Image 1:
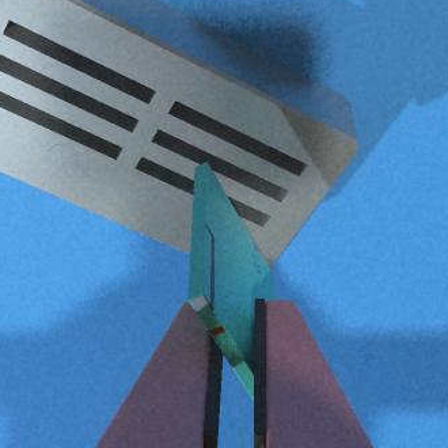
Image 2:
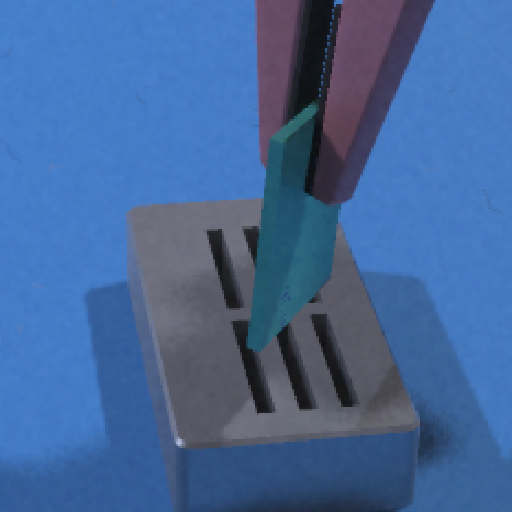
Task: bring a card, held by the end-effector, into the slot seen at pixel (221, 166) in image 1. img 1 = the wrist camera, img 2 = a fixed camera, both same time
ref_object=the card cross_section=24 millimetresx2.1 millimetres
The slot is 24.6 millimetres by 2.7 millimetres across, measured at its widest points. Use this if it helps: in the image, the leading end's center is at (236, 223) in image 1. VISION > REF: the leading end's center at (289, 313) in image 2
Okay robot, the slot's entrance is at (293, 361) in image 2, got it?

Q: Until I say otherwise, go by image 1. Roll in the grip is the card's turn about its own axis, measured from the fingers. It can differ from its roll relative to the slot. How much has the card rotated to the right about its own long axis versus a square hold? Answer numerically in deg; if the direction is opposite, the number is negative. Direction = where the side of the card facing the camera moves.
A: -25
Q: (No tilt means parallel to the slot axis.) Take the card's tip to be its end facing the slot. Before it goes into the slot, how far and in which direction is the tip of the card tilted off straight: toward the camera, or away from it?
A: 4° away from the camera
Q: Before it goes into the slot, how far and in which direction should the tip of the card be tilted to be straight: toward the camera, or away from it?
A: 4° toward the camera
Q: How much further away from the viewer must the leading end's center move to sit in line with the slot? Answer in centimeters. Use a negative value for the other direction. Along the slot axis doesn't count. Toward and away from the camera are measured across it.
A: -0.32
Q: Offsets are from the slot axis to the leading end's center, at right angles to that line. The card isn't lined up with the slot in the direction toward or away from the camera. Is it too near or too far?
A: Too far
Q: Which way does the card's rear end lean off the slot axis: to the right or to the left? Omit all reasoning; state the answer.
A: Right
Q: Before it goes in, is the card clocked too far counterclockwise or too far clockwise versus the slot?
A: clockwise
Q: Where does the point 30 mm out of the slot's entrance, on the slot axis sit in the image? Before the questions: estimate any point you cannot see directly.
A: (213, 289)
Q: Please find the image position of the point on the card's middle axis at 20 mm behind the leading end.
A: (238, 304)
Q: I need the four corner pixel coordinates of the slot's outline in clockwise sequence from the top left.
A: (158, 129), (289, 190), (280, 202), (150, 141)
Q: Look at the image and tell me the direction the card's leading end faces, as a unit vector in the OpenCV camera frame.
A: [-0.04, -0.45, 0.89]
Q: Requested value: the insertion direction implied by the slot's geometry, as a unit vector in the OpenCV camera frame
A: [0.00, -0.51, 0.86]
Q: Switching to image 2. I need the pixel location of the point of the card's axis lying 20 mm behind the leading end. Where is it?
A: (305, 187)
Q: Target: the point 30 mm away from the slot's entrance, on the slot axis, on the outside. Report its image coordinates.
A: (299, 181)
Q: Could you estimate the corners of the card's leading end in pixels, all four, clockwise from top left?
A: (317, 275), (330, 279), (260, 353), (246, 348)
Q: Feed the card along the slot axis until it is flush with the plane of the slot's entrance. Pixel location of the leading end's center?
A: (287, 377)
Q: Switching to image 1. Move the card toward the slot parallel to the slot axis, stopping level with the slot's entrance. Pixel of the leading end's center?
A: (237, 183)
